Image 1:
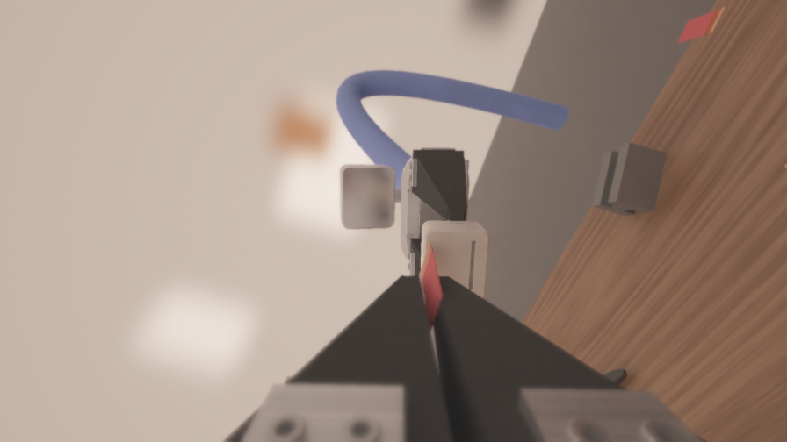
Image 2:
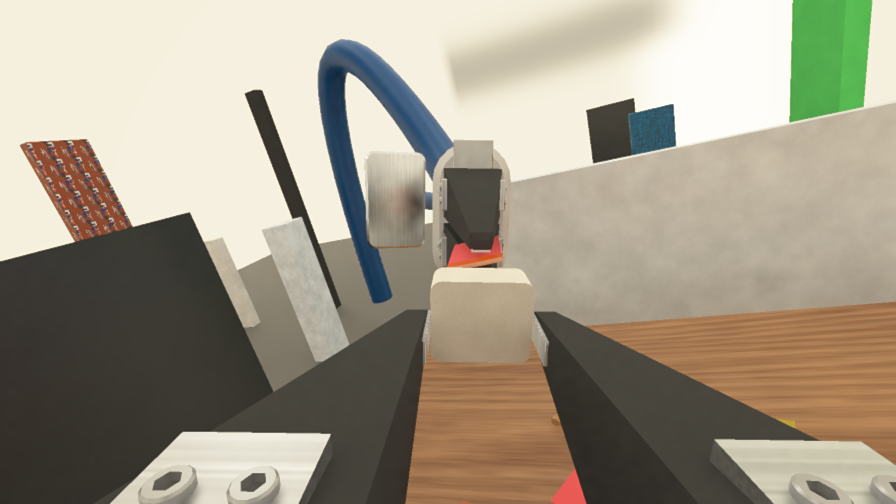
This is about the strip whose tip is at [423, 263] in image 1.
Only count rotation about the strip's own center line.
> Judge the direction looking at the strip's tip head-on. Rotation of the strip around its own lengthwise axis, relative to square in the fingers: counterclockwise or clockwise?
Counterclockwise
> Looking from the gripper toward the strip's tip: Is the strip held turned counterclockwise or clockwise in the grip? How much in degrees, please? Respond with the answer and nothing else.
14° clockwise
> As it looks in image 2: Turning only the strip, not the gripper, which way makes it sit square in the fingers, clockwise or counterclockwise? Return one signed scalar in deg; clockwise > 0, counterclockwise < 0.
14
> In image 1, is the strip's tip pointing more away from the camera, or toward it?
Away
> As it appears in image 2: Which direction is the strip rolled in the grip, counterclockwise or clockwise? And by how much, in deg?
14° counterclockwise
